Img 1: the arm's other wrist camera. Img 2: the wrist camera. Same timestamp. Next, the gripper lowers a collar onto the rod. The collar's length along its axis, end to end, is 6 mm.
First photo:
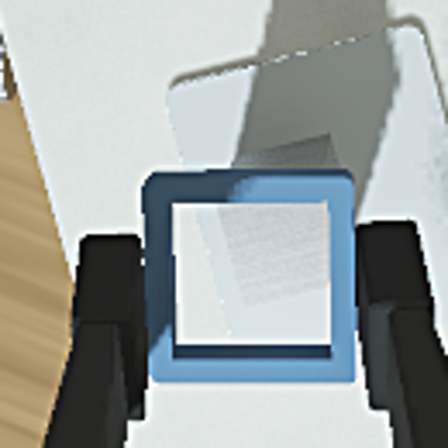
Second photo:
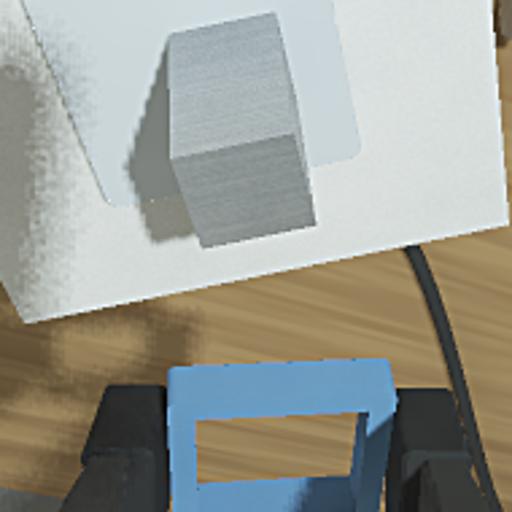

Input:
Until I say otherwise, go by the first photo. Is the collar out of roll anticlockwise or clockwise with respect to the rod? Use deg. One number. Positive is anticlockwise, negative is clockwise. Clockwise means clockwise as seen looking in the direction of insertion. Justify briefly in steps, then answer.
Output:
Across its leading end, its midline runs from [151, 269] to [355, 269]
Matched to the rod, that would run from [155, 292] to [352, 245]
So it's rolled about 14° clockwise
Answer: -14

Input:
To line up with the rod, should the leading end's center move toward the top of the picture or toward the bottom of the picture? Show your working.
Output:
Leading end at [252, 269], rod at [284, 240]
Gap along the axis ≈ 40.2 mm
Pushed straight on, it lands at [272, 200]
Its miss has a component of 39.7 px toward the top of the picture
Scale that way ≈ 6.1 px/mm
Offset = 39.7 / 6.1 = 6.5 mm
Answer: down

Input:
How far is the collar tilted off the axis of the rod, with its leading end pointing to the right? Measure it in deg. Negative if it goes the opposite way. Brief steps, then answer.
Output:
Leading end at [252, 269]
10 mm back along its center line: [246, 291]
If it were straight, that would be at [246, 291]
The difference has a component of 0.0 px to the right
At about 7.98 px/mm, that's 0.0 / 7.98 = 0.0 mm
Its rear end leans asin(0.0 / 10) = 0° that way
Answer: 0

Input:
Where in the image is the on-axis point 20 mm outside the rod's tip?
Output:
[276, 274]

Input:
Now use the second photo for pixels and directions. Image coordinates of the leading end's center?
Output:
[276, 431]

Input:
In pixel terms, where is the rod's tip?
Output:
[246, 193]

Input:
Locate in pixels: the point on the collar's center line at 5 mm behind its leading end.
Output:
[279, 462]

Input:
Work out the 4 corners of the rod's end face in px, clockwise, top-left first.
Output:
[169, 158], [293, 133], [316, 225], [201, 249]

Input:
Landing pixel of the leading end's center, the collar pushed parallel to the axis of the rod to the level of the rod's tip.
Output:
[256, 226]
